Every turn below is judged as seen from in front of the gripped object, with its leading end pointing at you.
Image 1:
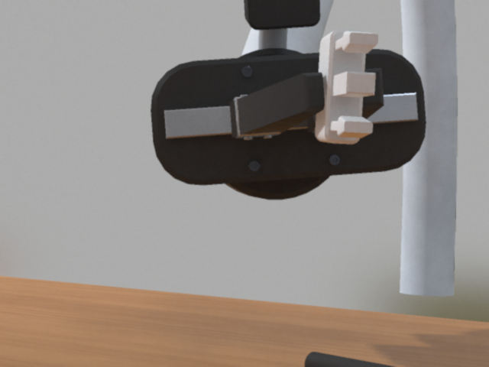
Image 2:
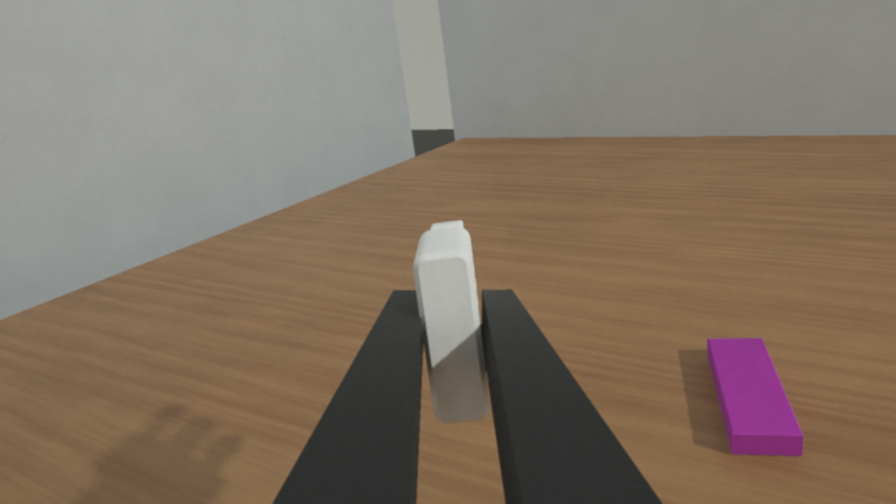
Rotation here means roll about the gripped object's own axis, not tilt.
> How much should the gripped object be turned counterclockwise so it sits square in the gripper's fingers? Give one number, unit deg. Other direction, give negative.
+7
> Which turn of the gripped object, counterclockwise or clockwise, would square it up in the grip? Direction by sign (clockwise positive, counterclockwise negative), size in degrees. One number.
-7
